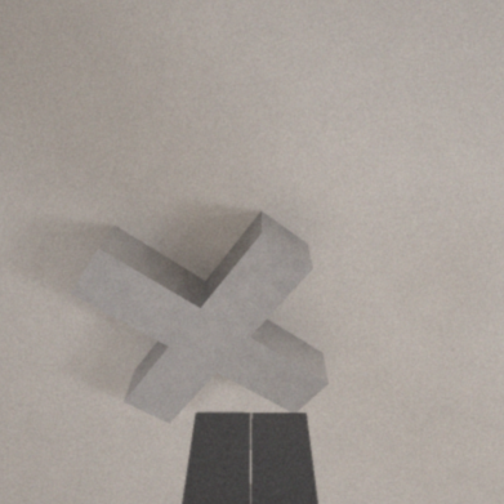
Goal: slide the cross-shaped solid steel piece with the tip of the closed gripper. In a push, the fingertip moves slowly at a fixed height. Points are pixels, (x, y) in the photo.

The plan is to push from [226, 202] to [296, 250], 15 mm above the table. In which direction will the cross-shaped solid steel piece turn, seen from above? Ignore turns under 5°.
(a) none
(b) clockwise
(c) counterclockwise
b

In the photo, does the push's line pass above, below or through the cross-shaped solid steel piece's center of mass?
Above it

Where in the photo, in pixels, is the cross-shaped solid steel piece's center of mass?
[211, 326]

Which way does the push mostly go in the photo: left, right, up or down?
right
